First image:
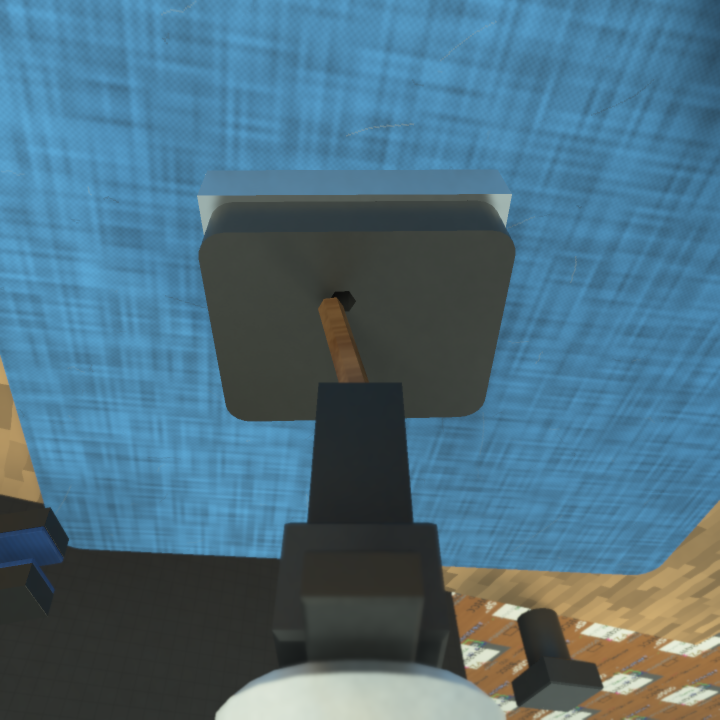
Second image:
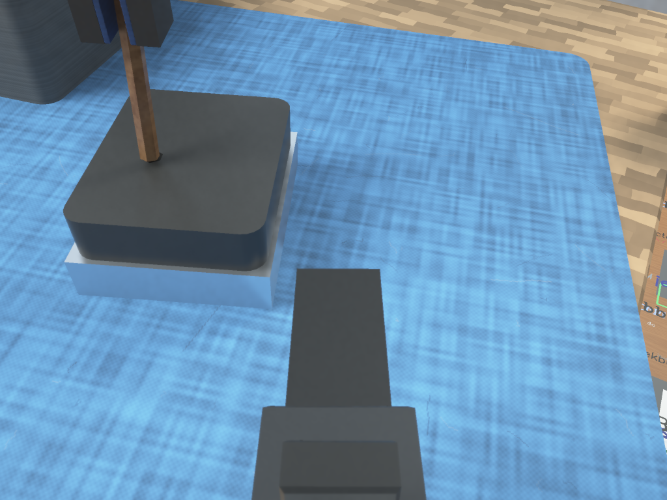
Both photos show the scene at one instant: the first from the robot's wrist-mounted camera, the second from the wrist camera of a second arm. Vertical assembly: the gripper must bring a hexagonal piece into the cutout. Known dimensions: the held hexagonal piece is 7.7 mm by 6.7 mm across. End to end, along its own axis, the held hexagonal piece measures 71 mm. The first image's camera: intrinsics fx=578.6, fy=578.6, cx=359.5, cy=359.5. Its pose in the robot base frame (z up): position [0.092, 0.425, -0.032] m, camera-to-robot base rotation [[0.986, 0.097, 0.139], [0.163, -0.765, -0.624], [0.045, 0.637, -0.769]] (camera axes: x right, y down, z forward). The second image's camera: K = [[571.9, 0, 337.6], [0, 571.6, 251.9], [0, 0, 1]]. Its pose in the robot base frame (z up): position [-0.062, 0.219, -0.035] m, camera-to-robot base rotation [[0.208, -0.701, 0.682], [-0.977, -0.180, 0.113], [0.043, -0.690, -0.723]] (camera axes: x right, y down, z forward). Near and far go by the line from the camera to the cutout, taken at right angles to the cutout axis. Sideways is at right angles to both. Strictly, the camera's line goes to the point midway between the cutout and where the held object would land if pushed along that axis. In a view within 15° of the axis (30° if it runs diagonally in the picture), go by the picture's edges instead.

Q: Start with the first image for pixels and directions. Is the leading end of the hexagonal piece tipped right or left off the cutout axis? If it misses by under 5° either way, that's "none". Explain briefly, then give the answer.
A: Leading end at (330, 306)
30 mm back along its center line: (350, 370)
If it were straight, that would be at (331, 371)
The difference has a component of 19.0 px right
At about 3.78 px/mm, that's 19.0 / 3.78 = 5.0 mm
Its tail end leans asin(5.0 / 30) = 10° that way, so its leading end points left
Answer: left
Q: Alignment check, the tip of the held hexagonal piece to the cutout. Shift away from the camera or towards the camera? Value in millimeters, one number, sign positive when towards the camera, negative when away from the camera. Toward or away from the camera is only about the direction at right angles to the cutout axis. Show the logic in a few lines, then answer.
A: The first image: leading end at (330, 306), cutout at (342, 301)
The second image: leading end at (150, 157), cutout at (152, 156)
Let g be the gap along the axis, d the offset away from the first image's camera, and s the offset to the right in the first image
s ≈ -3.7 mm
In the first image it looks 1.5 mm out along the axis: 0.56 g + 0.83 d + 0.02 s = 1.5
In the second image it looks -0.3 mm out along the axis: 0.81 g - 0.23 d + 0.54 s = -0.3
Solving: g = 2.2 mm, d = 0.4 mm
Answer: 0.4
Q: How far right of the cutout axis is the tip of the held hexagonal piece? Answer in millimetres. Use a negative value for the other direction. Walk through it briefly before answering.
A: Leading end at (330, 306), cutout at (342, 301)
Gap along the axis ≈ 2.1 mm
Pushed straight in, it lands at (330, 302)
Its miss has a component of 12.0 px left
Scale that way ≈ 3.26 px/mm
Offset = 12.0 / 3.26 = 3.7 mm
Answer: -3.7
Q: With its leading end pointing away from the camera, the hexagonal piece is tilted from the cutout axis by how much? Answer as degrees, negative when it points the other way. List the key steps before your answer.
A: Leading end at (330, 306)
30 mm back along its center line: (350, 370)
If it were straight, that would be at (331, 371)
The difference has a component of 0.4 px away from the camera
At about 2.87 px/mm, that's 0.4 / 2.87 = 0.1 mm
Its tail end leans asin(0.1 / 30) = 0° that way
Answer: 0
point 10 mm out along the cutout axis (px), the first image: (343, 320)
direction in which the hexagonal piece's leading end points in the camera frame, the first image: [-0.21, -0.63, 0.75]
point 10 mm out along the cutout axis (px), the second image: (147, 136)
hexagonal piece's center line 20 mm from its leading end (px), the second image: (142, 110)
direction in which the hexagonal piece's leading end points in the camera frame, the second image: [-0.06, 0.80, 0.60]
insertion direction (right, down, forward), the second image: [-0.04, 0.69, 0.72]
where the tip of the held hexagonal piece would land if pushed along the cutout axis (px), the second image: (151, 162)
